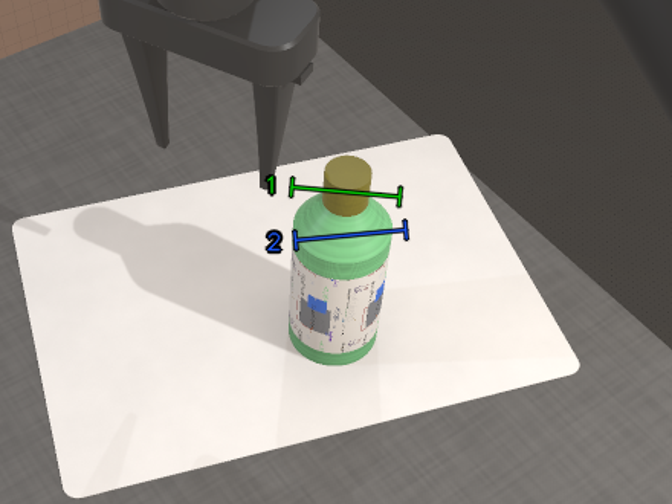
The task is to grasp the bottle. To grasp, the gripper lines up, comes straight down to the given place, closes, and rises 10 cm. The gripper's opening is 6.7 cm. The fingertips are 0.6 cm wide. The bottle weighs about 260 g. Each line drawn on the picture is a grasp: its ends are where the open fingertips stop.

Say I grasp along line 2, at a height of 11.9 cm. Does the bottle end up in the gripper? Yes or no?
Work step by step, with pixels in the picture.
Open fingertips: [295, 240] and [405, 229]
Way in: clear.
The fingers overlap it by 0.8 cm from their tips.
They meet a corner or a slope.
That's too steep for friction to hold.
Answer: No
